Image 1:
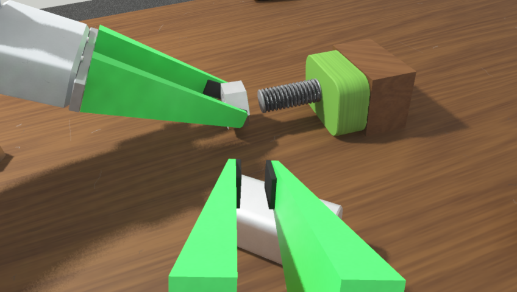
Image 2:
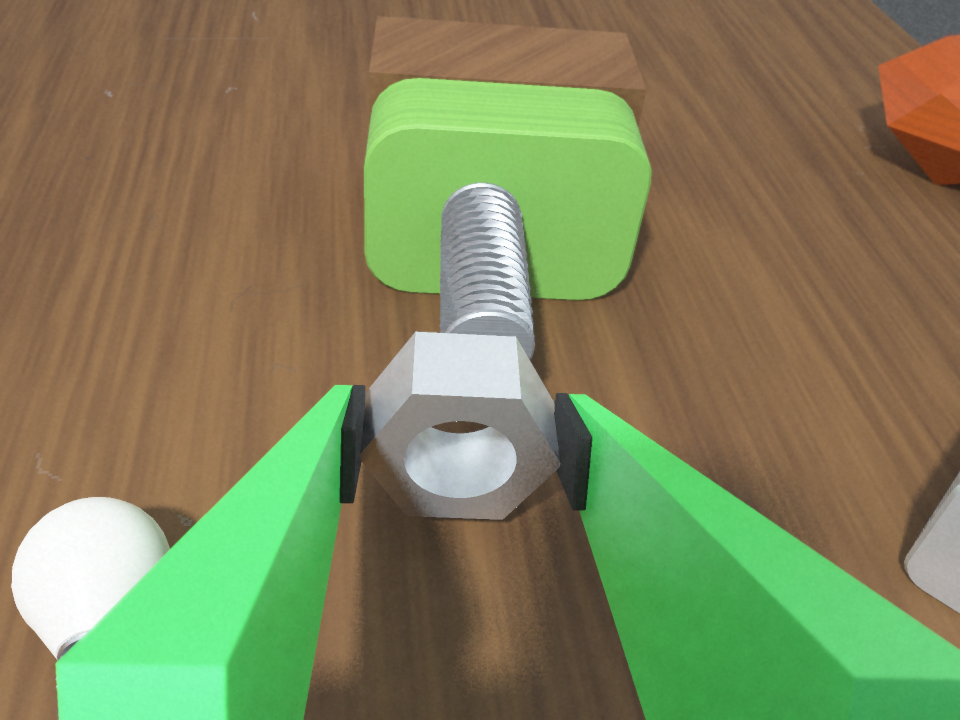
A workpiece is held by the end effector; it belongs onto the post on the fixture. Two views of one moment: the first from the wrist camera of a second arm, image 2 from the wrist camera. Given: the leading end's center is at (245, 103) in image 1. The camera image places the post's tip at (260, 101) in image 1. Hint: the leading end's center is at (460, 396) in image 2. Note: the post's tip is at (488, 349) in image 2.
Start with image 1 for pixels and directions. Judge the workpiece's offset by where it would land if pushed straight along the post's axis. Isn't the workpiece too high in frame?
Yes
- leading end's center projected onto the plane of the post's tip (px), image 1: (258, 100)
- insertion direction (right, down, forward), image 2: [-0.02, -0.68, 0.73]
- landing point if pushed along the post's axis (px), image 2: (459, 356)
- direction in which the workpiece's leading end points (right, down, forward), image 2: [-0.01, -0.65, 0.76]
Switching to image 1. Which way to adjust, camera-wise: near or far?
Near.
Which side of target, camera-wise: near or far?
Far.
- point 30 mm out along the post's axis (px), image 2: (493, 462)
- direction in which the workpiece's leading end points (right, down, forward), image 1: [0.97, -0.17, 0.17]
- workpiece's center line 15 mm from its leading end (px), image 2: (460, 453)
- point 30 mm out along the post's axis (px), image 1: (223, 108)
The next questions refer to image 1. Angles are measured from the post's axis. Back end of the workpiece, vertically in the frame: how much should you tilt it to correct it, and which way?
2.2°, down
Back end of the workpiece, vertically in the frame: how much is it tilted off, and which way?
2.2°, up
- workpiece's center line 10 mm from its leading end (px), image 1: (232, 105)
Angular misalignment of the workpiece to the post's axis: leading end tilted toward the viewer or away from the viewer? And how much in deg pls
away, 0.7°
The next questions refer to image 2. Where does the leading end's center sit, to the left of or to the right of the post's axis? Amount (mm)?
left, 5.9 mm
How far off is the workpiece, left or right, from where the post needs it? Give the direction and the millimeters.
5.9 mm left
